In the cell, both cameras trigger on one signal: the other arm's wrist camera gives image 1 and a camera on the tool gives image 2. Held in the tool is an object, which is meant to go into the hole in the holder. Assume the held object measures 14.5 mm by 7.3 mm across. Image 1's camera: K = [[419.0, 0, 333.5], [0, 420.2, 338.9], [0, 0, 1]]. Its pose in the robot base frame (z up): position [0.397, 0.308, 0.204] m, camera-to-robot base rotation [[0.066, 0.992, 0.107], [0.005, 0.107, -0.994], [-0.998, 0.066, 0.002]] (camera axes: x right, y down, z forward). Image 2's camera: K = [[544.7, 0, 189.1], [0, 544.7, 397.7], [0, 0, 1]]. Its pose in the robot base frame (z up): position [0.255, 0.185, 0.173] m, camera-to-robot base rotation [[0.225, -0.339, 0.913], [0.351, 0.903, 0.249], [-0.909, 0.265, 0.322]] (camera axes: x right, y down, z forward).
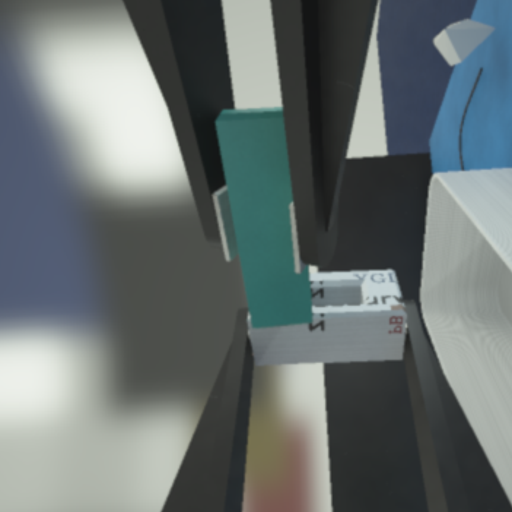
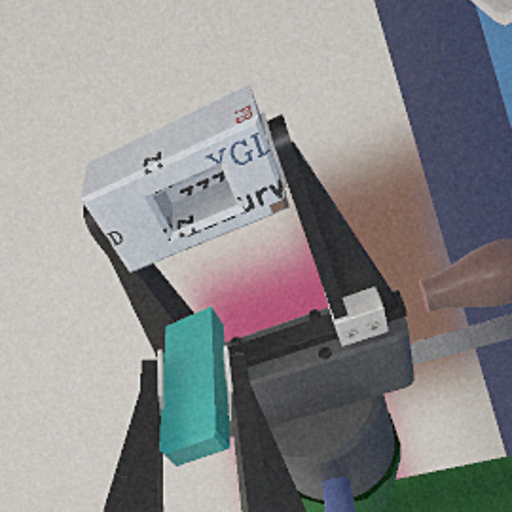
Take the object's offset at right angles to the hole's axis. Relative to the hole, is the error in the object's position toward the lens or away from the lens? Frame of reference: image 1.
Toward the lens

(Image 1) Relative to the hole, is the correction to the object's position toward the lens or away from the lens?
Away from the lens

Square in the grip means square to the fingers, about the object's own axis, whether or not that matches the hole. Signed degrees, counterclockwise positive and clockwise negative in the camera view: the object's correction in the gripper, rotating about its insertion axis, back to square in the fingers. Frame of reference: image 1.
-27°

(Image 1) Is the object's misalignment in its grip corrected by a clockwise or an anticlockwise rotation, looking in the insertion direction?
Clockwise

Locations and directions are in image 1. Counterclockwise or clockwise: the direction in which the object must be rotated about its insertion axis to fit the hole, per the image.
clockwise

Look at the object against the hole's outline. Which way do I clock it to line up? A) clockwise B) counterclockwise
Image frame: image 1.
A

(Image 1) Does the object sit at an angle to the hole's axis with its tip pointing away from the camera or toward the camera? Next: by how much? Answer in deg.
4° toward
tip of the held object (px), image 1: (282, 320)
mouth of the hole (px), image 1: (333, 292)
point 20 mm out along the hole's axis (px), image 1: (331, 232)
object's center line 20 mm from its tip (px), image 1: (273, 242)
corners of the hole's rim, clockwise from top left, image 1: (304, 283), (361, 281), (364, 301), (303, 303)
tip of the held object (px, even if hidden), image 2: (194, 323)
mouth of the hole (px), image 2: (195, 204)
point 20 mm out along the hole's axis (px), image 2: (199, 251)
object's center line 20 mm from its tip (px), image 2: (194, 373)
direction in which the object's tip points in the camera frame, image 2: [0.00, -0.73, 0.68]
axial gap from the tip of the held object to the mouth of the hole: 10.3 mm
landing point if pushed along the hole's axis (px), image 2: (193, 299)
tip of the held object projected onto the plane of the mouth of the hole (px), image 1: (286, 352)

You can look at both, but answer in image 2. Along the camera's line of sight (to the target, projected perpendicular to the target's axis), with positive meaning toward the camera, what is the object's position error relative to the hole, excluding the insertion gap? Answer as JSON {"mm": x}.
{"mm": -30.6}
